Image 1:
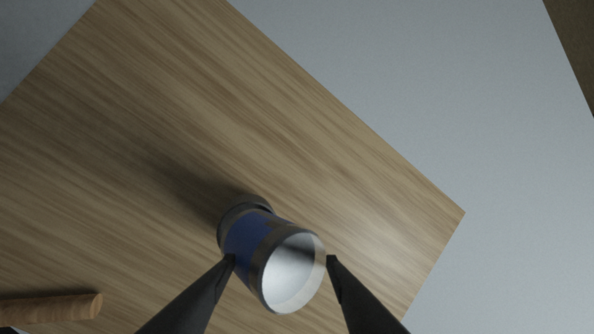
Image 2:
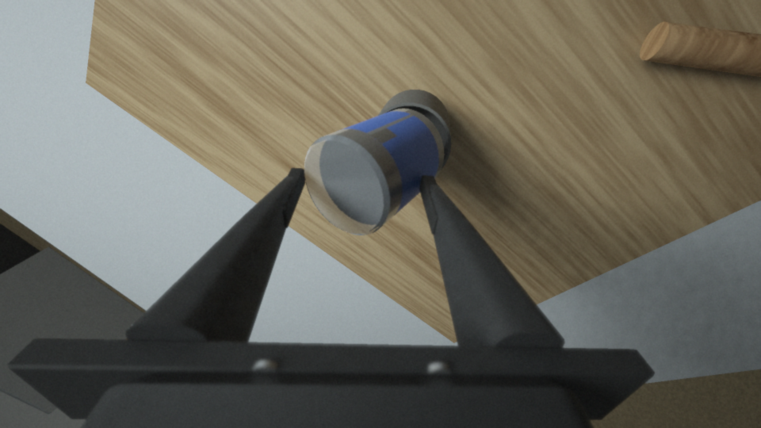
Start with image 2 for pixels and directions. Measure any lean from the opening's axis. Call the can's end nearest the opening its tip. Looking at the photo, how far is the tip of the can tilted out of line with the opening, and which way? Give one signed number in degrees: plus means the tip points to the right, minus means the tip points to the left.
22°
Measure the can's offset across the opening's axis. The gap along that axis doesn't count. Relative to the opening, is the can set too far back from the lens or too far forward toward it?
Too far forward toward the lens, 1 mm.
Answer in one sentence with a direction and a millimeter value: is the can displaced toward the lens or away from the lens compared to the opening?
It is displaced 1 mm toward the lens.
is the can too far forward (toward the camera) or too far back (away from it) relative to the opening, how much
too far forward, 1 mm
